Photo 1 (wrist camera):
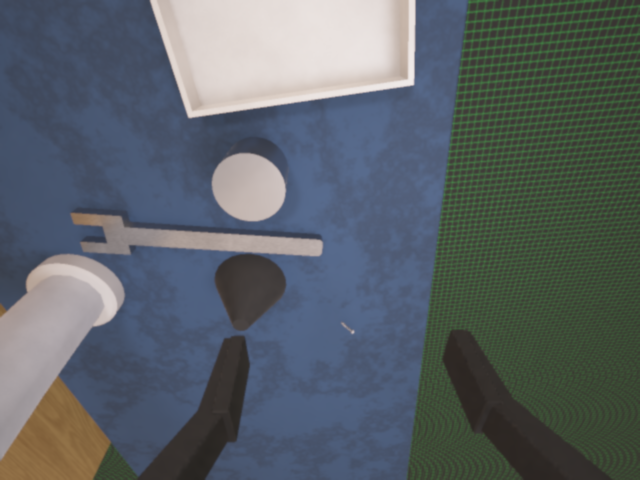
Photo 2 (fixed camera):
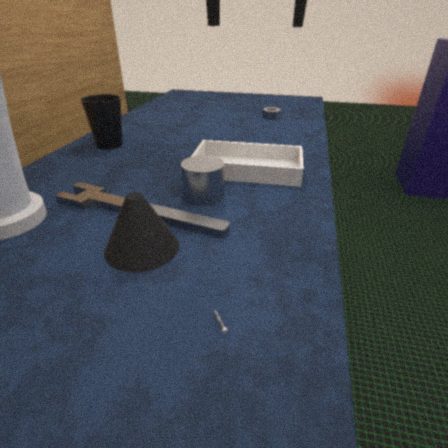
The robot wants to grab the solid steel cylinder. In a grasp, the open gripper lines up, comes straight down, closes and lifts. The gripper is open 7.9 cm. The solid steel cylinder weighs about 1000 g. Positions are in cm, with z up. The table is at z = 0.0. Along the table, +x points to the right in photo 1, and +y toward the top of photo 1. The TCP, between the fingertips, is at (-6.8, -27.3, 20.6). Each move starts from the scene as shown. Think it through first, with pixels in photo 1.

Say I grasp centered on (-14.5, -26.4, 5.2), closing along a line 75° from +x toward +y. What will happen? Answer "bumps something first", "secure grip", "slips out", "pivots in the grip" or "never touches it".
Open fingertips: (223, 226) and (236, 133)
Their height above the table: 5.2 cm
Way in: clear.
Between the pads: nothing. They close 0.3 cm short of it.
Answer: never touches it

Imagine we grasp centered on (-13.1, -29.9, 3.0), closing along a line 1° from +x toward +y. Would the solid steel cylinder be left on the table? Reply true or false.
Open fingertips: (211, 212) and (299, 209)
Their height above the table: 3.0 cm
Way in: clear.
The fingers overlap it by 1.9 cm from their tips.
They meet a corner or a slope.
That's too steep for friction to hold.
Answer: true

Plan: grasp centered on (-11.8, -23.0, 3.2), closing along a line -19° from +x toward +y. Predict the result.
Open fingertips: (212, 115) and (311, 148)
Their height above the table: 3.2 cm
Way in: clear.
Between the pads: nothing. They close 0.6 cm to the side of it.
Answer: The fingers miss it, and close on air.

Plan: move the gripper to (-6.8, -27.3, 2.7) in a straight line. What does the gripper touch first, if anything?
Path of the gripper's tip: (347, 347) to (325, 181)
Height above the table: 20.6 cm to 2.7 cm
After 15.8 cm, a finger hits the solid steel cylinder at (278, 201).
Answer: The solid steel cylinder

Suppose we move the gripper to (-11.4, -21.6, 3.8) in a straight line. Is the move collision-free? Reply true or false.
Path of the gripper's tip: (347, 347) to (265, 115)
Height above the table: 20.6 cm to 3.8 cm
Nothing is in the way.
Answer: true
